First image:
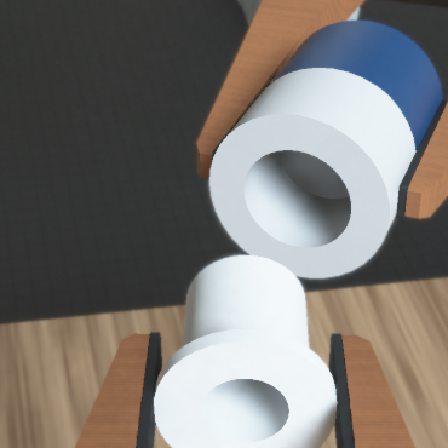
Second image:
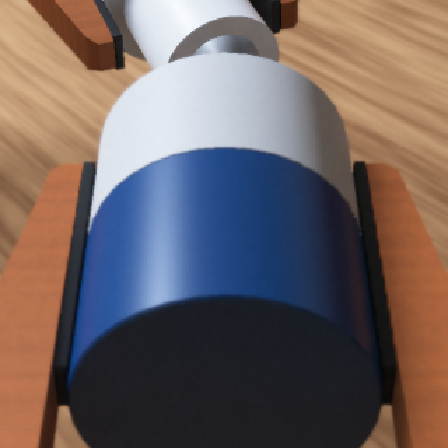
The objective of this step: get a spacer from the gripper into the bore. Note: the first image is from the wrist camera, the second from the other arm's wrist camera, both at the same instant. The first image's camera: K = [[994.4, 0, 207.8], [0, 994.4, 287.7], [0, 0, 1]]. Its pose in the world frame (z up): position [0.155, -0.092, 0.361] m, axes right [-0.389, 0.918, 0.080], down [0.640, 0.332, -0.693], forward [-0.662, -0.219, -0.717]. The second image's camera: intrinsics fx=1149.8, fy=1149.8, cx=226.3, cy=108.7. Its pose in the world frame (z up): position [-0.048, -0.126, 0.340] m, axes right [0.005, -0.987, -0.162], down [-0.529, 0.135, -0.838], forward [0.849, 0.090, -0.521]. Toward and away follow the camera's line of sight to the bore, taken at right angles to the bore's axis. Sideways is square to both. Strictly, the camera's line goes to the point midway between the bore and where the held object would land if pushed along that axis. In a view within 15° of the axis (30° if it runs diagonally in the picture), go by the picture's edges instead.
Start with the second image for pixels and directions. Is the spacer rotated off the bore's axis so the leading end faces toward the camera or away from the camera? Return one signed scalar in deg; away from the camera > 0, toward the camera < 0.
+0.4
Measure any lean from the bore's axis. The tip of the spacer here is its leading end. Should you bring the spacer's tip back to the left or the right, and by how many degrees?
The left, 20.8°
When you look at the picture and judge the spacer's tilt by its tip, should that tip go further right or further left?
The tip should go further left.
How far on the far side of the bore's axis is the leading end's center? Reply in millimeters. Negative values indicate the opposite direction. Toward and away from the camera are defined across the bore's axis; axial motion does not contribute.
+3.1
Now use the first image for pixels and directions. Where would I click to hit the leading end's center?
(245, 304)
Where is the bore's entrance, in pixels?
(296, 200)
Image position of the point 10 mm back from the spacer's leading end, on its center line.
(245, 357)
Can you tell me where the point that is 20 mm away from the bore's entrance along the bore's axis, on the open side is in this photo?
(244, 283)
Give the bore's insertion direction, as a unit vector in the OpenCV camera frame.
[0.39, -0.57, 0.72]
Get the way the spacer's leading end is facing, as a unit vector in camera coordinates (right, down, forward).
[0.03, -0.60, 0.80]
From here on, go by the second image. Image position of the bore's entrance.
(224, 154)
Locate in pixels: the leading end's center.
(222, 69)
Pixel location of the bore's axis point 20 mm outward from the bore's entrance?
(224, 48)
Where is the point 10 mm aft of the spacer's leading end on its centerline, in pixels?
(194, 26)
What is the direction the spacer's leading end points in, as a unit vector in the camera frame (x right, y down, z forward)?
[0.36, 0.57, -0.74]
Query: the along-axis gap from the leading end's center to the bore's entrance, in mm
20.1
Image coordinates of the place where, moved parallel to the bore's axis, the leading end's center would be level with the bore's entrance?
(222, 177)
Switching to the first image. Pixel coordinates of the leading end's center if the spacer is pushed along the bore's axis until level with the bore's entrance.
(297, 219)
